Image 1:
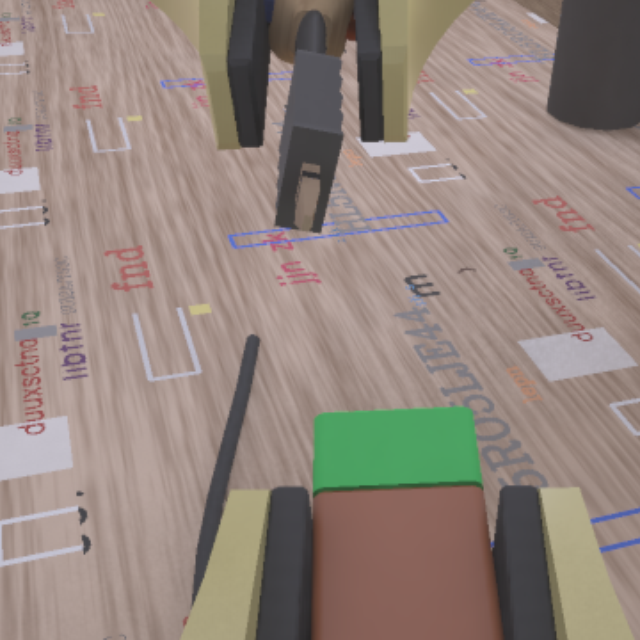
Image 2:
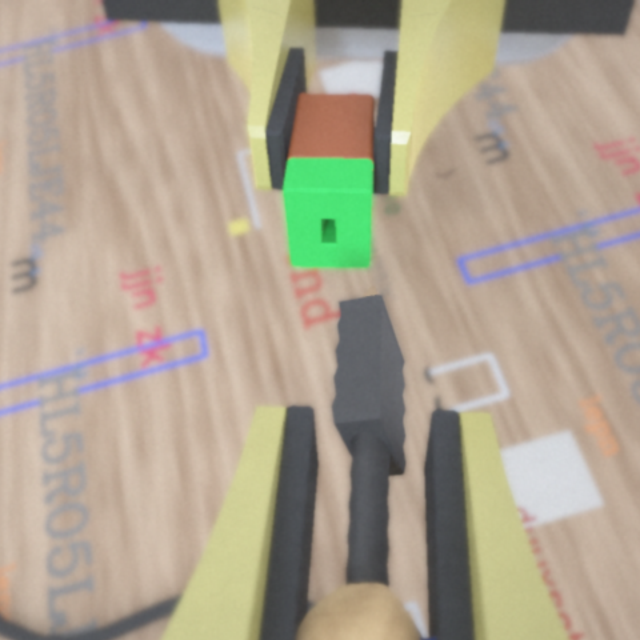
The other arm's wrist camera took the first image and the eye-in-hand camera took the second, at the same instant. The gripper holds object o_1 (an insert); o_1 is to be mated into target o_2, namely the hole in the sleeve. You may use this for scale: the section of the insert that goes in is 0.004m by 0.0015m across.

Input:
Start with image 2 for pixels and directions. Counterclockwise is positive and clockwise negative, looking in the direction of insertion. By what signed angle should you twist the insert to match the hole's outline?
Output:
-14.9°
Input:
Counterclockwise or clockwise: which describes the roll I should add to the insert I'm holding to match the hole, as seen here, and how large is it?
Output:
Clockwise, 14.9°.
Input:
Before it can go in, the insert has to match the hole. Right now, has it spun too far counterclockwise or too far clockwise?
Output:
counterclockwise
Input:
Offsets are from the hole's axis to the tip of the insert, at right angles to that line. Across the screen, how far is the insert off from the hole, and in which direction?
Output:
6 mm to the right
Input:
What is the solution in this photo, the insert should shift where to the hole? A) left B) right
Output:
A
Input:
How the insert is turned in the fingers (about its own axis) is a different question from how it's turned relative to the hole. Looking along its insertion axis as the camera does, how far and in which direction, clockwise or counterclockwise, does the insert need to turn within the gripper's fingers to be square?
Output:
It needs to turn 14.9° clockwise in the fingers.
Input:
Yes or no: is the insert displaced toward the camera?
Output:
Yes
